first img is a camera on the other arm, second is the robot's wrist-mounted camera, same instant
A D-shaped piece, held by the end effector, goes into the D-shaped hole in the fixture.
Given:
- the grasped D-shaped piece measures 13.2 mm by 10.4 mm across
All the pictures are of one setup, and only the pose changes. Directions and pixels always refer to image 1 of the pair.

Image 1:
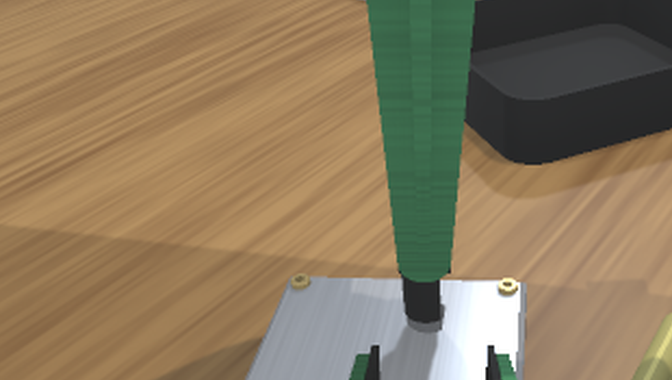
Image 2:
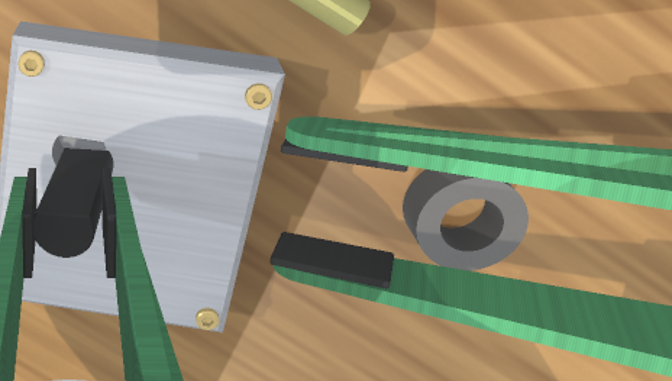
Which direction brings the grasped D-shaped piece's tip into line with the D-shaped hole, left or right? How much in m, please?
right, 0.001 m
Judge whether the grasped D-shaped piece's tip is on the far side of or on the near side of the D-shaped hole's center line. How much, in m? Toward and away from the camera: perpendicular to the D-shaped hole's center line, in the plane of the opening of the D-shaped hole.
near side, 0.002 m
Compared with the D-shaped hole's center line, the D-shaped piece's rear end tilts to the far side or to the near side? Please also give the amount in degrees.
far side, 4 deg
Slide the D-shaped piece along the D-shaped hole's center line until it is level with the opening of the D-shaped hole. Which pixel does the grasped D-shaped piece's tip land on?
x=428, y=322
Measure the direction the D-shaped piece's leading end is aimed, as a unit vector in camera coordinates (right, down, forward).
[0.05, 0.83, 0.55]
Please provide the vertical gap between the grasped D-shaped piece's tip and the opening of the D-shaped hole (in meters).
0.005 m

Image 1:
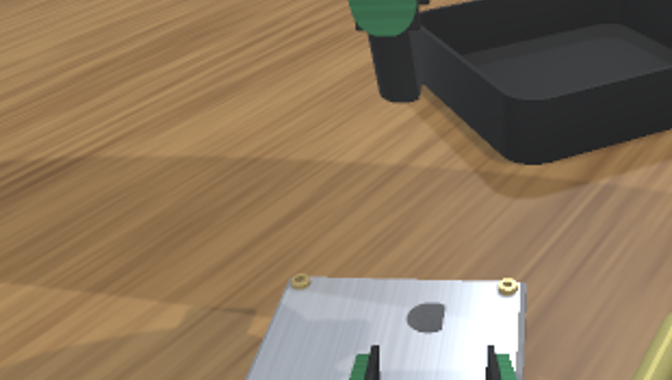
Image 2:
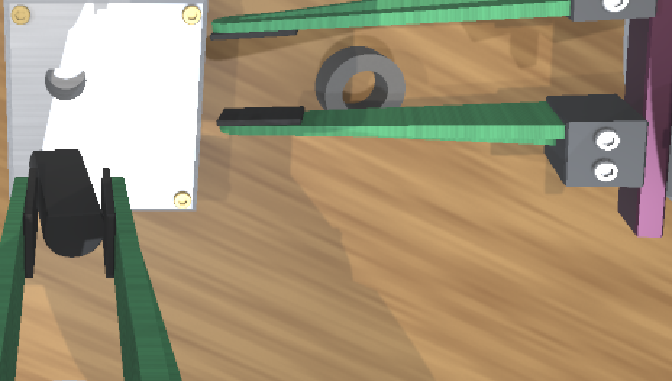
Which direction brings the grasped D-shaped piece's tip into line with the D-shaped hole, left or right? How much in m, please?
right, 0.001 m
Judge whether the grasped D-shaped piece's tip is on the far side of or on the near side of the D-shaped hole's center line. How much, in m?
far side, 0.002 m
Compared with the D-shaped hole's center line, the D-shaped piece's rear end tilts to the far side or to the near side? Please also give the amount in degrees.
near side, 7 deg
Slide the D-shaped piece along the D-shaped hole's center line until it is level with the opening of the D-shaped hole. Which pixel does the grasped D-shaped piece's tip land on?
x=426, y=312
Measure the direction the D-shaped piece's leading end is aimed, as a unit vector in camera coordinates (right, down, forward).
[0.13, 0.70, 0.71]
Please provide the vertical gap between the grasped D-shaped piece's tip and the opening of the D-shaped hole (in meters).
0.069 m
